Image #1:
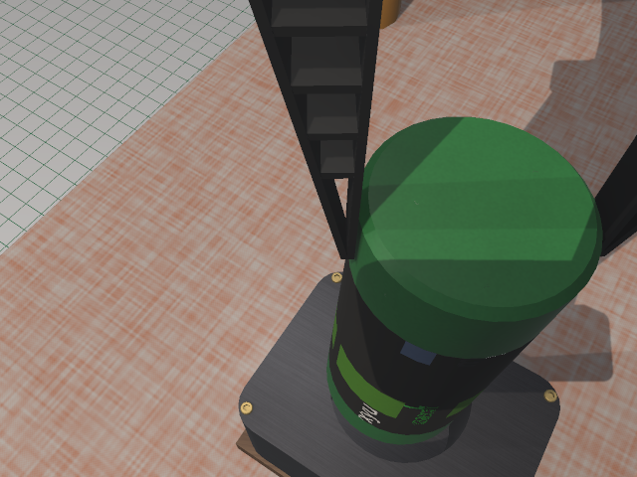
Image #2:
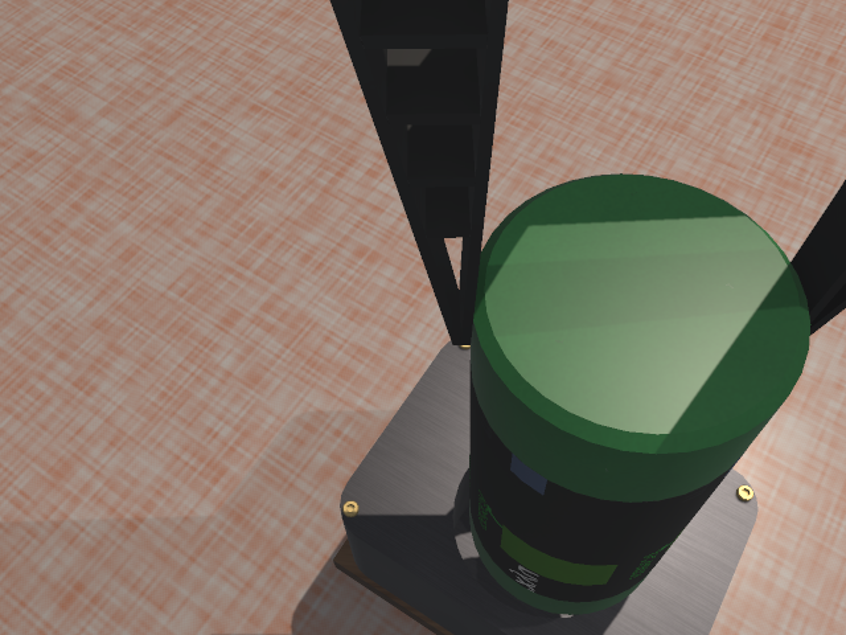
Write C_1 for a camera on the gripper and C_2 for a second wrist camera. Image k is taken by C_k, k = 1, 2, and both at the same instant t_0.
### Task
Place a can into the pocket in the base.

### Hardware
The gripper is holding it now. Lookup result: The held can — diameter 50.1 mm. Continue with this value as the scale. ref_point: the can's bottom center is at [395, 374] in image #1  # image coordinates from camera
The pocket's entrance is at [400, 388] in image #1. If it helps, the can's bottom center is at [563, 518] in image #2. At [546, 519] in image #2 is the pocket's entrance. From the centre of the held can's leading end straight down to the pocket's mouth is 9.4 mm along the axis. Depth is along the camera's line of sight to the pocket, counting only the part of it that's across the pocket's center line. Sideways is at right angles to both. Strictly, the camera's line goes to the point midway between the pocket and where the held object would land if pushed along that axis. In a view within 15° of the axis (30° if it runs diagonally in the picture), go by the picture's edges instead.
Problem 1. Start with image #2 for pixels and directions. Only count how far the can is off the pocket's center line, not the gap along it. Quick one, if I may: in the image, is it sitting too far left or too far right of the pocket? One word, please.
right
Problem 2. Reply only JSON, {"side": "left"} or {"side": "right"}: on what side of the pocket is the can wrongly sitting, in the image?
{"side": "right"}
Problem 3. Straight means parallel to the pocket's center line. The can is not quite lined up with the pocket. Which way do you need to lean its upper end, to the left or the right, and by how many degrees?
To the right, 3°
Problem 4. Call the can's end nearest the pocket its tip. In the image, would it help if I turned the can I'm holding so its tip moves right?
No
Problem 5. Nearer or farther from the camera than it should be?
nearer
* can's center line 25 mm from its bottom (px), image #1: [407, 349]
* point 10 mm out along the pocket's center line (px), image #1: [404, 380]
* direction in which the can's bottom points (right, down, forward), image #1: [-0.05, 0.51, 0.86]
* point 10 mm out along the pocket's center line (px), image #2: [551, 508]
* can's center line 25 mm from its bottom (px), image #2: [573, 486]
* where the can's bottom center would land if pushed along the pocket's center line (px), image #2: [557, 528]
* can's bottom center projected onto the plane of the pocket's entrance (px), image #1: [392, 382]
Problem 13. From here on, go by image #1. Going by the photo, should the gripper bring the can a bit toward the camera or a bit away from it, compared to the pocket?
A bit toward the camera, 1 mm.
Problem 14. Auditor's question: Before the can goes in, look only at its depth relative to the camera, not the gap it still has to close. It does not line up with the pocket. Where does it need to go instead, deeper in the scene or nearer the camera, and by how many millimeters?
Nearer the camera, 1 mm
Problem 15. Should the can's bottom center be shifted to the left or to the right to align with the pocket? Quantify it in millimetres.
right, 4 mm
